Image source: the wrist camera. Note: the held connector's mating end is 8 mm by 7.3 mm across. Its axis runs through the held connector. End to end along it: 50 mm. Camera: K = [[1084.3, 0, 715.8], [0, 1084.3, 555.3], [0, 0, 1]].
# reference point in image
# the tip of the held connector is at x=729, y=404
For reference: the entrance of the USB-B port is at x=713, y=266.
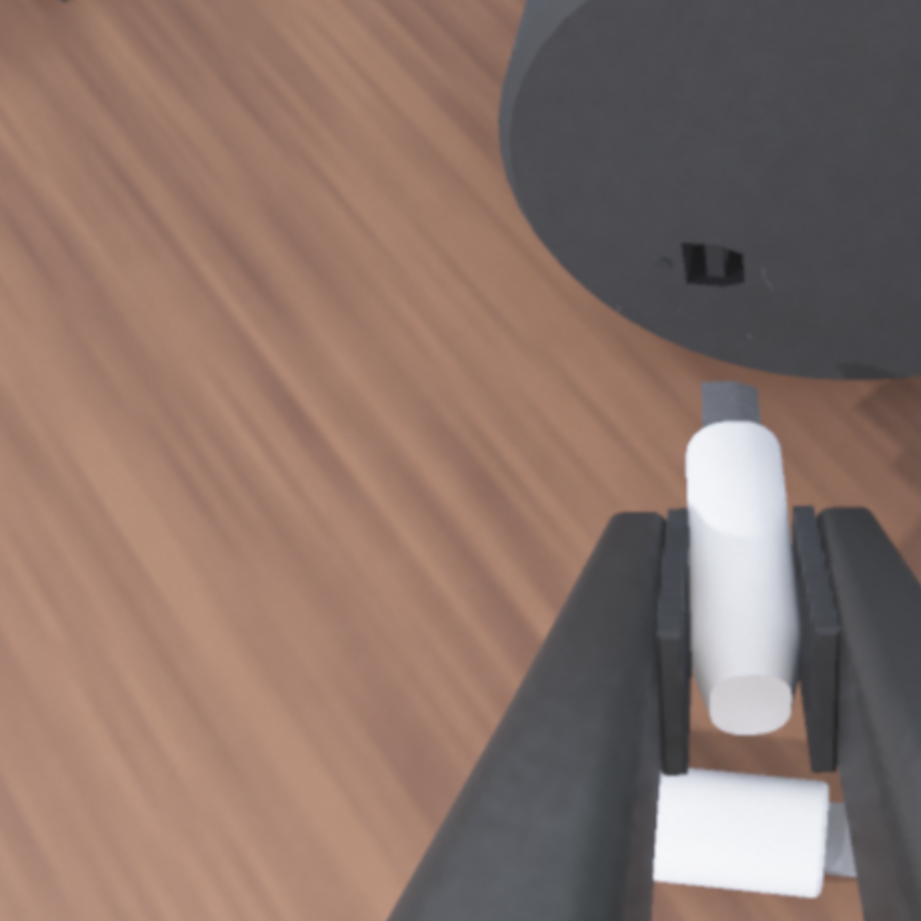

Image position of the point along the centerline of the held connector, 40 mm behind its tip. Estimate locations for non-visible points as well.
x=745, y=632
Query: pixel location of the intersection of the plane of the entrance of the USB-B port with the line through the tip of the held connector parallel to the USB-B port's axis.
x=742, y=322
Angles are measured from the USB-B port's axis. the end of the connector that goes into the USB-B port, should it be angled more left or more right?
right
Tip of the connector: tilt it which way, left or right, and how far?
7.2° to the right
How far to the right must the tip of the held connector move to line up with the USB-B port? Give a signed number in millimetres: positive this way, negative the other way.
-4.9
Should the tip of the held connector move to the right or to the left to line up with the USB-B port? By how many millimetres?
left, 4.9 mm
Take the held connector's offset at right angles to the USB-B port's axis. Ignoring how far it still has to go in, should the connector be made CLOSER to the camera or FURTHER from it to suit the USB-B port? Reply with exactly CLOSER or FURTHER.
CLOSER
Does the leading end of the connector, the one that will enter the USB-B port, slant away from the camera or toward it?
away
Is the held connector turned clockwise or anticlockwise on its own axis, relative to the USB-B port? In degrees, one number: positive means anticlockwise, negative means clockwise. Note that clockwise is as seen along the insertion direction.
-0.5
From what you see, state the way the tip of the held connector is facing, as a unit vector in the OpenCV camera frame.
[-0.03, -0.70, 0.71]
